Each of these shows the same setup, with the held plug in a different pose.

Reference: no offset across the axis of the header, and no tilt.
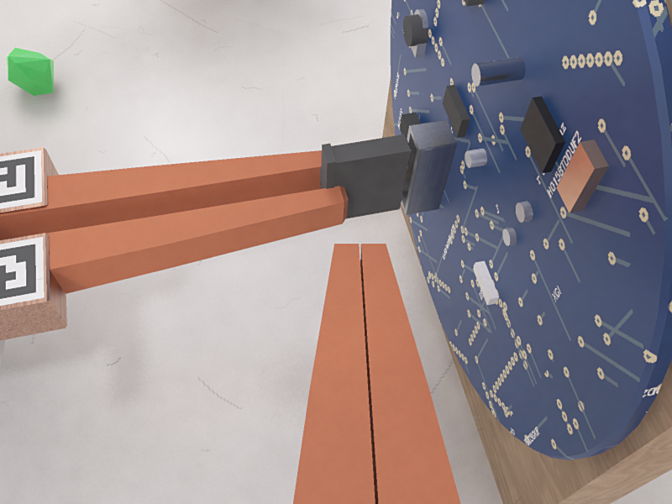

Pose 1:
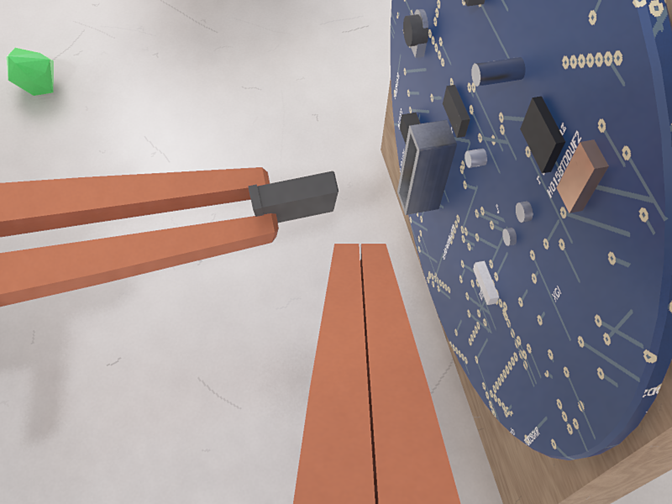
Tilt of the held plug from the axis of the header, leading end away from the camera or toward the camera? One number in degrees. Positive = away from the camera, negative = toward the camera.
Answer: -4
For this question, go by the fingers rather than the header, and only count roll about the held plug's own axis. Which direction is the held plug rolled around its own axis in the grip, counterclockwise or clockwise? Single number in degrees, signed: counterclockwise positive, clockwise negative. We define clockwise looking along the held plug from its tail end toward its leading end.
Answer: -6
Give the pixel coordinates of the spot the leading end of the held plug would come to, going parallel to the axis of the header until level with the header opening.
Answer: (405, 180)
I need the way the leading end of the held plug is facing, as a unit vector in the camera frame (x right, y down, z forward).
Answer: [0.98, -0.21, 0.08]

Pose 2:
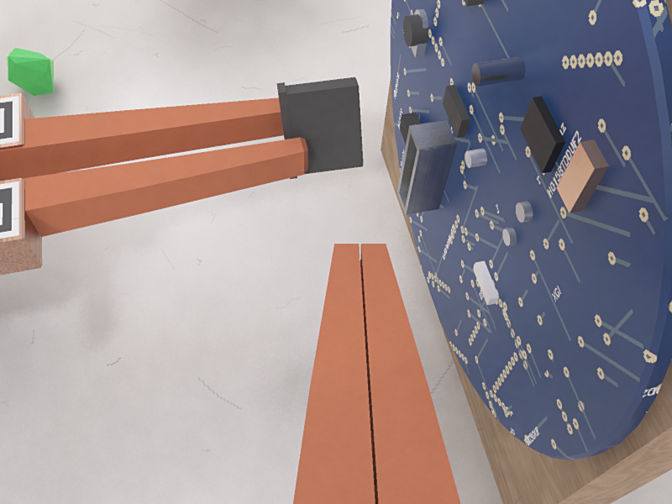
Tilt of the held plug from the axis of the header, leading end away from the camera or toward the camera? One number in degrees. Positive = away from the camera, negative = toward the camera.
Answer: -6
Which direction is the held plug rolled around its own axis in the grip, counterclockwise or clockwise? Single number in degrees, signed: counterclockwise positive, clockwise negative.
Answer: 21
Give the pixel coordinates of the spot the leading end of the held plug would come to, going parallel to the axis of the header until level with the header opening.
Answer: (386, 118)
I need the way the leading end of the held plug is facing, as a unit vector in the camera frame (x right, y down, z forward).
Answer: [0.99, -0.13, 0.05]

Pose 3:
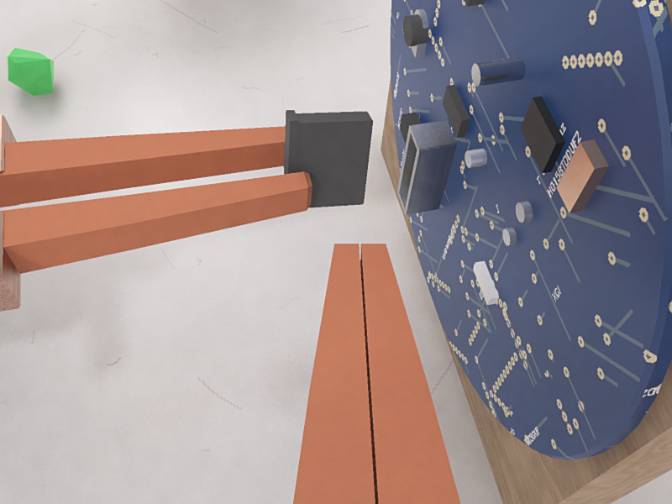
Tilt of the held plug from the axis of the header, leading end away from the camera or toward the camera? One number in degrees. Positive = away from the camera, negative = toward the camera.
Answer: 4
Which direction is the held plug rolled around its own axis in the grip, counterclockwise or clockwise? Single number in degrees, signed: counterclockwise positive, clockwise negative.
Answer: 21
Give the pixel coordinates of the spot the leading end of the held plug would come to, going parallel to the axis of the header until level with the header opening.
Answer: (401, 153)
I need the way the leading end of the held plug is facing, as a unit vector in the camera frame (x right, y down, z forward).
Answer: [0.97, -0.08, 0.23]

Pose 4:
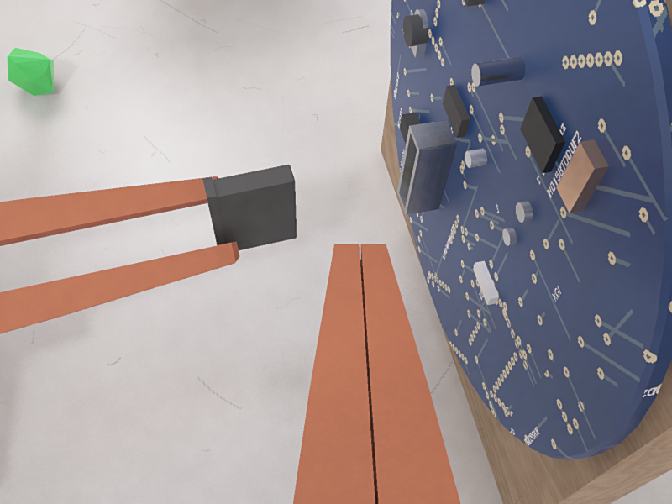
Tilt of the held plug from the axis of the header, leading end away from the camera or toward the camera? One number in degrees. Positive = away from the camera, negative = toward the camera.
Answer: 2
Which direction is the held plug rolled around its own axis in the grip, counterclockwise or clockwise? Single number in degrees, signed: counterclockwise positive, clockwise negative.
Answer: 30
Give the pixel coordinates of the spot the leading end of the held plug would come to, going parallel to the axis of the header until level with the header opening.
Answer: (408, 183)
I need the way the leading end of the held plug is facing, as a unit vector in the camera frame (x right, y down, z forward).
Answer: [0.96, -0.22, 0.17]
